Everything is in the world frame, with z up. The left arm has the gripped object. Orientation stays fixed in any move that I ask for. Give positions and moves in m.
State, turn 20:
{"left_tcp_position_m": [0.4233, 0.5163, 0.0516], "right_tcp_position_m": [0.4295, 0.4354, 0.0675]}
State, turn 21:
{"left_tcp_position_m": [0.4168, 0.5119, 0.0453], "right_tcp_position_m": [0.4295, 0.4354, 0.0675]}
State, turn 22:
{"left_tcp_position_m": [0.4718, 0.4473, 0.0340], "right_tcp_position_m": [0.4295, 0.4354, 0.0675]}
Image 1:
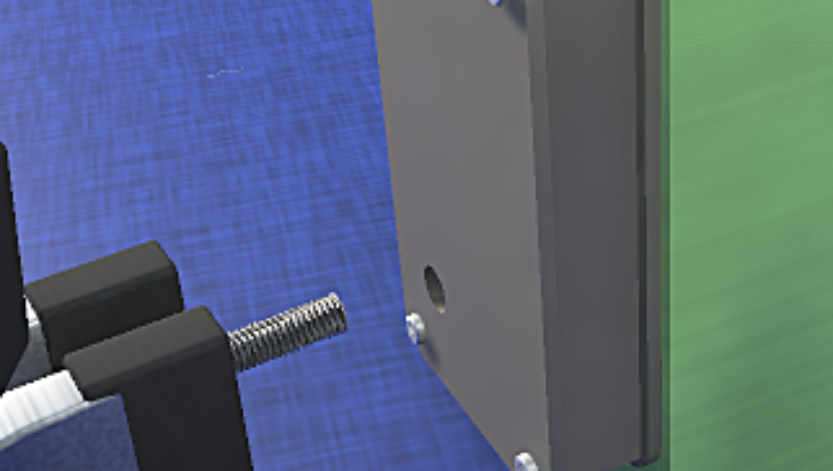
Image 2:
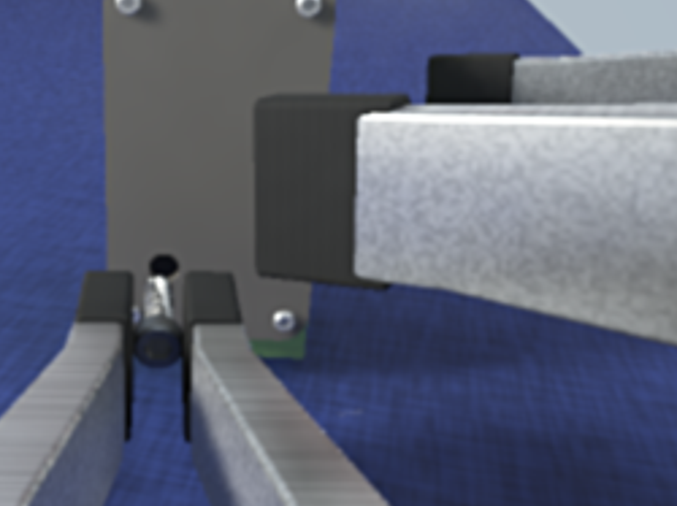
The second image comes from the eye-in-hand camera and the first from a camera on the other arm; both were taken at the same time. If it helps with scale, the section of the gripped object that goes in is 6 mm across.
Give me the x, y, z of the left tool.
[0.4718, 0.4473, 0.0340]
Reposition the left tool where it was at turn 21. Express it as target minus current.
[-0.0550, 0.0646, 0.0113]
